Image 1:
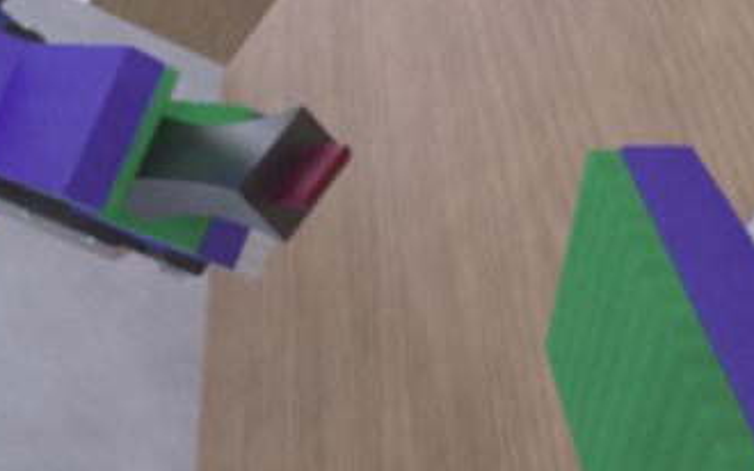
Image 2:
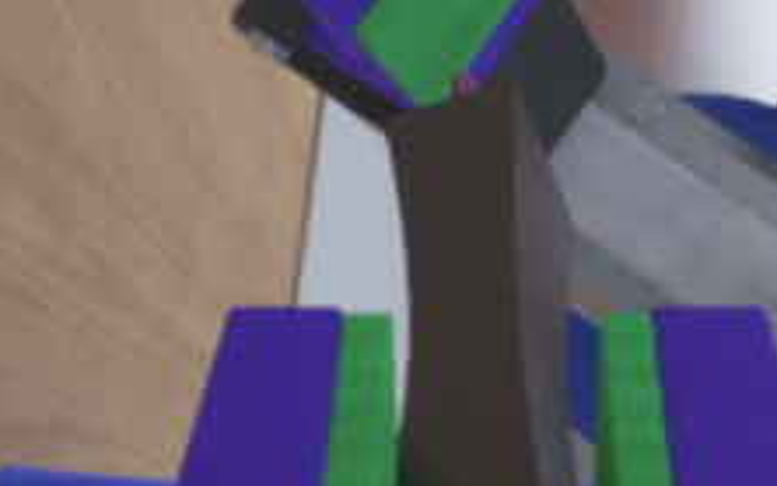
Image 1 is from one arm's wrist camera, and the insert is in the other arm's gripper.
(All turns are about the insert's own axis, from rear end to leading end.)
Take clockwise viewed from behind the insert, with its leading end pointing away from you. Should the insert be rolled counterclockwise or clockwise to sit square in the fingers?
Clockwise
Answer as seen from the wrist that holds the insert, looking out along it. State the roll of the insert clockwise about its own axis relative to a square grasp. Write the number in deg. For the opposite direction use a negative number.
-19
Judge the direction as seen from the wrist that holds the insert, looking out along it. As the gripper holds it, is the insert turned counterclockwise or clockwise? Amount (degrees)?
Counterclockwise, 19°
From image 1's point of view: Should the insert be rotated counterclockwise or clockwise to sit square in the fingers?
Counterclockwise
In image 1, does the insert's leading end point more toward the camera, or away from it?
Toward
